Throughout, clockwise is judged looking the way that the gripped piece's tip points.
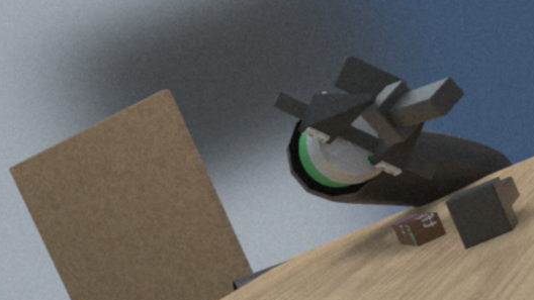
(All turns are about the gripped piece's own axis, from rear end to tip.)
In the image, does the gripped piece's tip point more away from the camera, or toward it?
Toward

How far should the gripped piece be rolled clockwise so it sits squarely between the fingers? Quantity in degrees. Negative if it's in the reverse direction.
20

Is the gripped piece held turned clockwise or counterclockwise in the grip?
Counterclockwise
